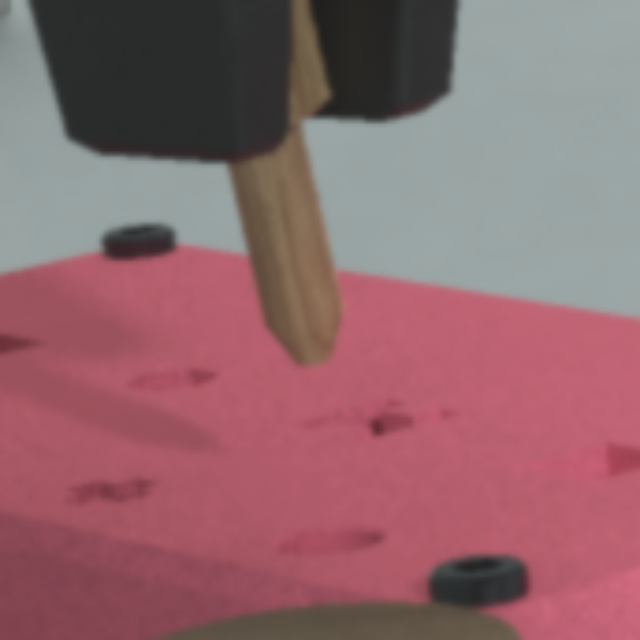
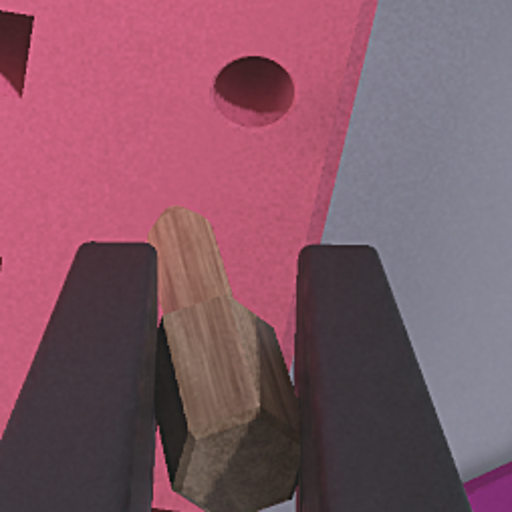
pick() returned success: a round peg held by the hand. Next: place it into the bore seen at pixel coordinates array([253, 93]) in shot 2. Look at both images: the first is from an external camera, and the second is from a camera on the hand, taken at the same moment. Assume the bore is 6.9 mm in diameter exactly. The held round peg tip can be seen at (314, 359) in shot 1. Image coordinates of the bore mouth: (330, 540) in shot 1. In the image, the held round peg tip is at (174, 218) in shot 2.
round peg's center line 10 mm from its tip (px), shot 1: (282, 221)
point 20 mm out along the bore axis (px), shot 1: (301, 241)
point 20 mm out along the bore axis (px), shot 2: (254, 222)
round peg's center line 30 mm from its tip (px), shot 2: (240, 462)
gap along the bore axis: 10 mm
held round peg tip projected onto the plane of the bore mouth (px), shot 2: (179, 153)
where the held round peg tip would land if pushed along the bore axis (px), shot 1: (328, 508)

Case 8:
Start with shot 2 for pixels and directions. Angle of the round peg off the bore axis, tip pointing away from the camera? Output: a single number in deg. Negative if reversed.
0

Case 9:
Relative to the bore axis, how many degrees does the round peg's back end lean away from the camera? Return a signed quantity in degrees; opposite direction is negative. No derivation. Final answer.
0

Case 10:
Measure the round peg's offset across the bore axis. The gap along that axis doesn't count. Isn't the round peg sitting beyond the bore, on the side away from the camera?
Yes

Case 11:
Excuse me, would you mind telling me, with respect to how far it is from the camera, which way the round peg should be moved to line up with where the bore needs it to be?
Nearer the camera

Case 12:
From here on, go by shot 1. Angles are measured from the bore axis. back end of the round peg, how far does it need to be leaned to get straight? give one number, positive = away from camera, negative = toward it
+8°

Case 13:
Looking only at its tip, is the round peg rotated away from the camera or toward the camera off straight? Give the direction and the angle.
Away from the camera, 8°
